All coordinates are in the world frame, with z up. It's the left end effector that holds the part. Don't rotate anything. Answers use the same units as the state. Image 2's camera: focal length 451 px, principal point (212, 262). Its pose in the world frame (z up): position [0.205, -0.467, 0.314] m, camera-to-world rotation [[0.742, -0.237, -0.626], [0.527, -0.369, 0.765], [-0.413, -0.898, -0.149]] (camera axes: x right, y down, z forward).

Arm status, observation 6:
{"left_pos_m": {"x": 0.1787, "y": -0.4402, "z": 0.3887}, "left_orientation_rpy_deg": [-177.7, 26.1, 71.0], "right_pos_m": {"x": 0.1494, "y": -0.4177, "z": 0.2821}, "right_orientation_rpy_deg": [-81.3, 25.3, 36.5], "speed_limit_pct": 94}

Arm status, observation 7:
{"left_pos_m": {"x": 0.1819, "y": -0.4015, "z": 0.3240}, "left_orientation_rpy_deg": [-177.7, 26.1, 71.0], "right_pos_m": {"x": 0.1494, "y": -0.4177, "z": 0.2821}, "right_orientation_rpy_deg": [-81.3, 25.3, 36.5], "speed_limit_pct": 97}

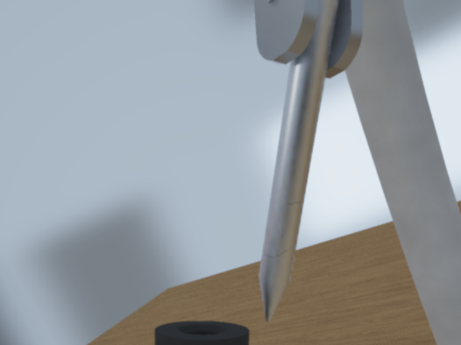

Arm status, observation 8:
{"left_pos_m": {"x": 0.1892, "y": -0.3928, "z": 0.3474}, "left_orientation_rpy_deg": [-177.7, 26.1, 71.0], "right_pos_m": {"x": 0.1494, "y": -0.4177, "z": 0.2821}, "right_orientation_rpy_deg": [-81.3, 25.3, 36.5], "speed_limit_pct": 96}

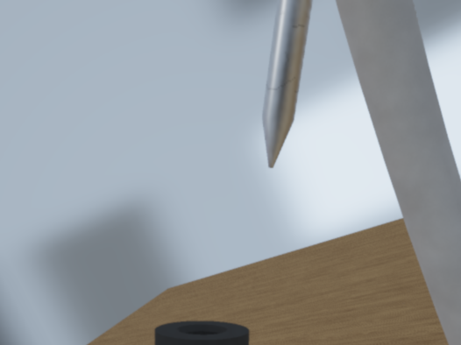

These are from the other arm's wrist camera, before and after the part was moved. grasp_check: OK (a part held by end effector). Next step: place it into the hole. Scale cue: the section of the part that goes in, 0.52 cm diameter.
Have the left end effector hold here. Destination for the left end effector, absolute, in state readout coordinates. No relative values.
{"x": 0.1892, "y": -0.3928, "z": 0.3474}
